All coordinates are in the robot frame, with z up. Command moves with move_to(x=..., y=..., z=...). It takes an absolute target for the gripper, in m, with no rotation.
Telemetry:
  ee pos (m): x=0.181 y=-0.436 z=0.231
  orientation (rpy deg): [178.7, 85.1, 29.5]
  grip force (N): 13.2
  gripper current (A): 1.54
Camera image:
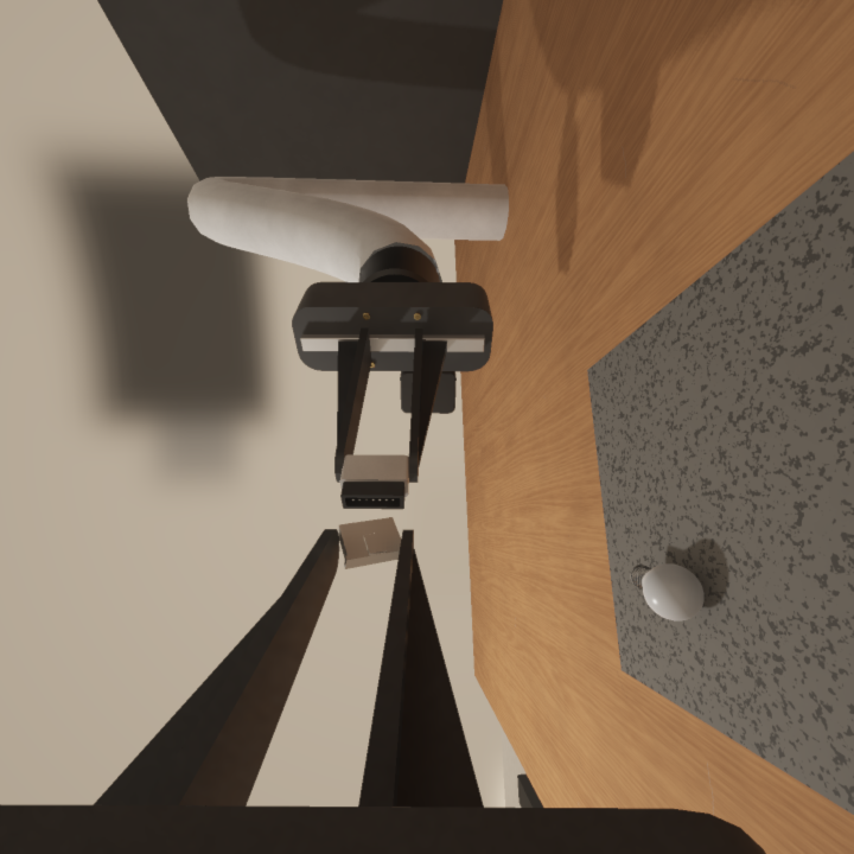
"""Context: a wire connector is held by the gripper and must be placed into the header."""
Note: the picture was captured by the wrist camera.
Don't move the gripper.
move_to(x=0.181, y=-0.436, z=0.231)
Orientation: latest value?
[178.7, 85.1, 29.5]
